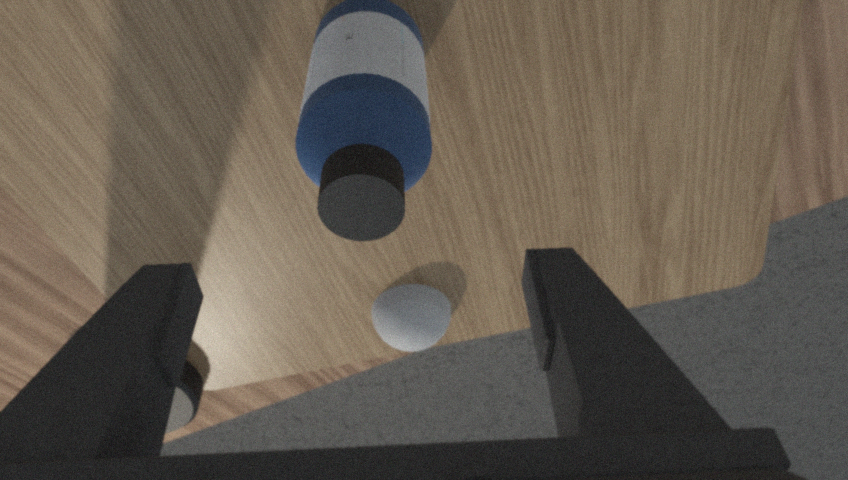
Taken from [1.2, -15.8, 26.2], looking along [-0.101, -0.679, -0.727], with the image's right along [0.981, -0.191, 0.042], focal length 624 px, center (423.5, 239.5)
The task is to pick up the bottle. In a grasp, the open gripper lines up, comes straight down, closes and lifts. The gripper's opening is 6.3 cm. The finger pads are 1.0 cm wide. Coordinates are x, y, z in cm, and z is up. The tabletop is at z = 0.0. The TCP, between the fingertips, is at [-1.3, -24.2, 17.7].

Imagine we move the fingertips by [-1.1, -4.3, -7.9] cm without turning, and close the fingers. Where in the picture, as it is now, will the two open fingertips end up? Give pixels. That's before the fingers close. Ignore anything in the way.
[276, 197] and [464, 190]

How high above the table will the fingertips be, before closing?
9.8 cm

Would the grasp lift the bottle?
Yes

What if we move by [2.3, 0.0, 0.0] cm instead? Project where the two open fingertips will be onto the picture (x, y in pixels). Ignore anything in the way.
[311, 258] and [641, 245]

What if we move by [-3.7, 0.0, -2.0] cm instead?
[62, 239] and [346, 227]

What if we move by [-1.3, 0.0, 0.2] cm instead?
[130, 298] and [457, 284]

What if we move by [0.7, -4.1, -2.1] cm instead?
[310, 320] and [550, 310]

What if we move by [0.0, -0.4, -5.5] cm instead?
[251, 136] and [491, 127]

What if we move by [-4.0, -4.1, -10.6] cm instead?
[209, 159] and [380, 152]

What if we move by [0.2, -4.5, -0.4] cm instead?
[287, 388] and [542, 376]
